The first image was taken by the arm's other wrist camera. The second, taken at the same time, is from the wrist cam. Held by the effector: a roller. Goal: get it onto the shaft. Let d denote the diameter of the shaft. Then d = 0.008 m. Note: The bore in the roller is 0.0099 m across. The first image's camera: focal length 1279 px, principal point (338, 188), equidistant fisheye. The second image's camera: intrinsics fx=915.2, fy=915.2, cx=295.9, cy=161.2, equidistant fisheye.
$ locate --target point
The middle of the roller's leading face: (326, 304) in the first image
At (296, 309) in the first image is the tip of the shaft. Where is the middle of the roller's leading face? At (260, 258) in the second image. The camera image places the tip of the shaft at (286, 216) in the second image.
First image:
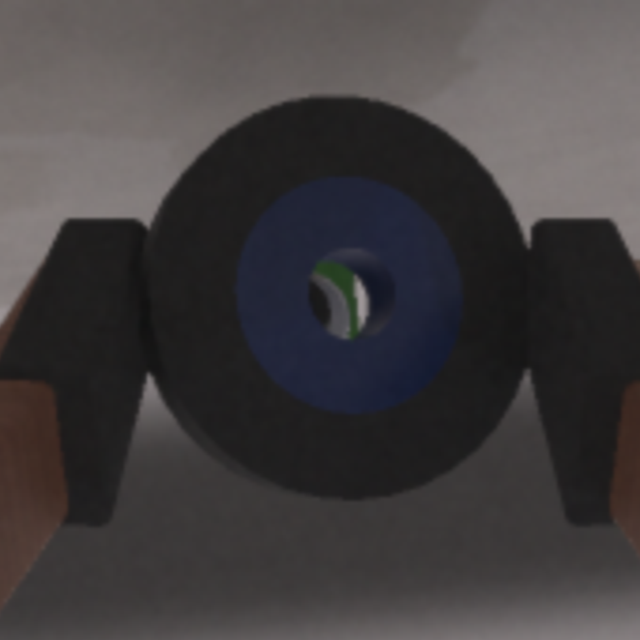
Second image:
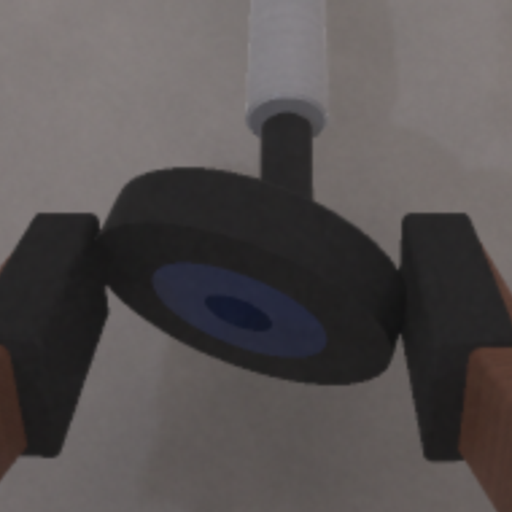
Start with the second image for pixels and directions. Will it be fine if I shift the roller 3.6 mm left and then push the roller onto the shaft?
No. That move goes the wrong way. Tilt the roller's back end 19 degrees right and 4 degrees closer to the camera, pivoting on its leading end. Move the roller 3.6 mm right. Then slide it straight on.
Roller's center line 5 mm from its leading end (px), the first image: (340, 298)
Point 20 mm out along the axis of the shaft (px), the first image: (289, 295)
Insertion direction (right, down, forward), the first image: [0.00, 0.17, 0.99]
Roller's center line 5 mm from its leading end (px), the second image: (248, 288)
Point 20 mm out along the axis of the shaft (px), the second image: (285, 340)
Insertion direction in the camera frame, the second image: [0.00, -0.80, 0.60]
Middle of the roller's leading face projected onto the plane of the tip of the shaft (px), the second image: (261, 216)
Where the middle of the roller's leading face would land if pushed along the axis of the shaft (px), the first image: (326, 308)
